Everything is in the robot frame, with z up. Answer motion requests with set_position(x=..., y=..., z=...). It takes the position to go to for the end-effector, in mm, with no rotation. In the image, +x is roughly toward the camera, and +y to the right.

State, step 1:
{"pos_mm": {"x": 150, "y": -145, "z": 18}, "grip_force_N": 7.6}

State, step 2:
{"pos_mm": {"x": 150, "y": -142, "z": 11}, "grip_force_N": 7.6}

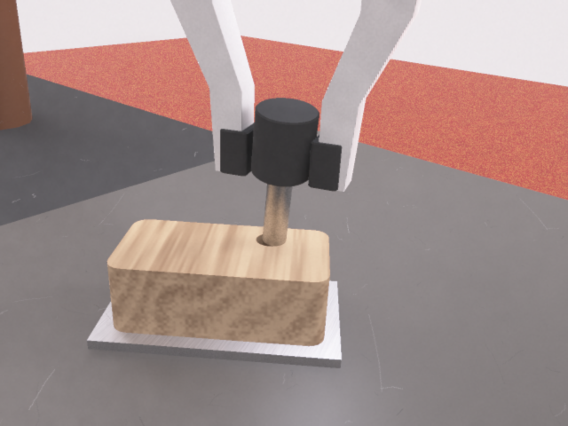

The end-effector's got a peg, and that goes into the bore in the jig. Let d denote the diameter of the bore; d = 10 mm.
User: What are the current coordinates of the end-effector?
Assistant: {"x": 150, "y": -142, "z": 11}
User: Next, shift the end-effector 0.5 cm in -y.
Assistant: set_position(x=150, y=-147, z=11)
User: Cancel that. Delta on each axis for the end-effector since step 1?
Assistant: {"x": 0, "y": 3, "z": -7}
